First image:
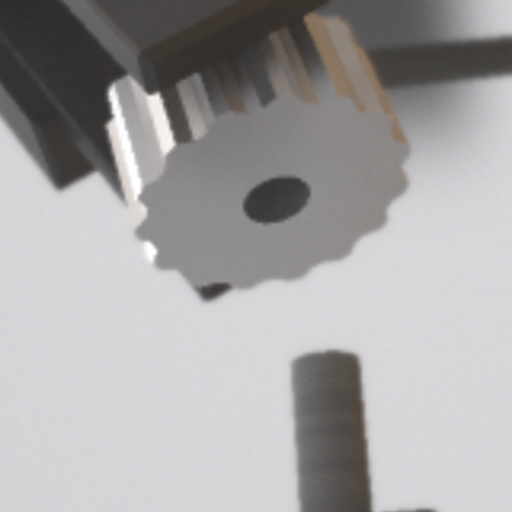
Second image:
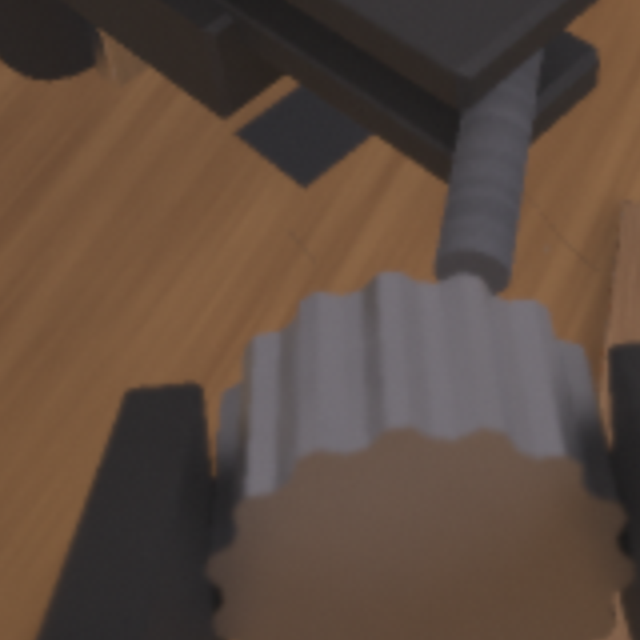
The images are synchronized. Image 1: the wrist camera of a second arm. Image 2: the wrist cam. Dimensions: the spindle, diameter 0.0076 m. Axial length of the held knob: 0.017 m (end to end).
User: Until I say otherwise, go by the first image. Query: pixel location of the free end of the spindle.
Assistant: (325, 361)
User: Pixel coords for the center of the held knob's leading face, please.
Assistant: (276, 200)
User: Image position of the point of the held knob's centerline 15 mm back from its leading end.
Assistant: (243, 110)
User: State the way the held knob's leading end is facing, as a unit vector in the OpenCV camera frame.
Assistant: [0.31, 0.73, -0.61]
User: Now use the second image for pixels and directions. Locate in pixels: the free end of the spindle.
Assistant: (471, 274)
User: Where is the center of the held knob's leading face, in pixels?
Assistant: (409, 419)
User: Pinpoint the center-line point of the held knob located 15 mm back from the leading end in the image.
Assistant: (421, 566)
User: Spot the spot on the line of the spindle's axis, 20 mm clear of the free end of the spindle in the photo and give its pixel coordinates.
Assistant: (440, 464)
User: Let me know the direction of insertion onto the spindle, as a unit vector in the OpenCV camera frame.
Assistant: [0.15, -0.66, 0.74]
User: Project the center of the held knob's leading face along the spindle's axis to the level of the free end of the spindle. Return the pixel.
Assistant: (442, 245)
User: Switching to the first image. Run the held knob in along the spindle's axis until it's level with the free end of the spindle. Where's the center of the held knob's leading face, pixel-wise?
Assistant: (286, 356)
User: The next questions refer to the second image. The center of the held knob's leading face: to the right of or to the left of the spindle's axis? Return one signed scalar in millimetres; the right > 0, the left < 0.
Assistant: -3.3
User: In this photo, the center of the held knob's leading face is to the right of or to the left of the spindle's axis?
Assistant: left
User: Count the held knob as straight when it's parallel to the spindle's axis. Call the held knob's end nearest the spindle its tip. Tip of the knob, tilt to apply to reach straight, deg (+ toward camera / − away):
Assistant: 16°
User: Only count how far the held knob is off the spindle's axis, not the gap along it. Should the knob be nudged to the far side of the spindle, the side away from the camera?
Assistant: Yes
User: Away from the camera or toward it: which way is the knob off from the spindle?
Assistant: toward
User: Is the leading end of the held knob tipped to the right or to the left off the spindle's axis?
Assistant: left
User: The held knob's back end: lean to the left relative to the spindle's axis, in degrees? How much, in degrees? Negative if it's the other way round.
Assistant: -11
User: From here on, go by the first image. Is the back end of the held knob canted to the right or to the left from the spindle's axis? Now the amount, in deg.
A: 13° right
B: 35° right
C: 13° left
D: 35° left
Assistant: C
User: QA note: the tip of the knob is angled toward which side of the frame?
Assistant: Right
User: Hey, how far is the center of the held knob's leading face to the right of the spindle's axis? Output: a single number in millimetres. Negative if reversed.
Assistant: -4.2
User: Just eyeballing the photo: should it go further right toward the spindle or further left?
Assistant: It should go further right.
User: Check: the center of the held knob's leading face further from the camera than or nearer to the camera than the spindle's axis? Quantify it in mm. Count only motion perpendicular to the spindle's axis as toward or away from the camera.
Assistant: nearer, 2.6 mm
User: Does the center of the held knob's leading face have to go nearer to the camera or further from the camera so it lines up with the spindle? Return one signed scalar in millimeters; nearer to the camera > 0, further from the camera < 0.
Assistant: -2.6
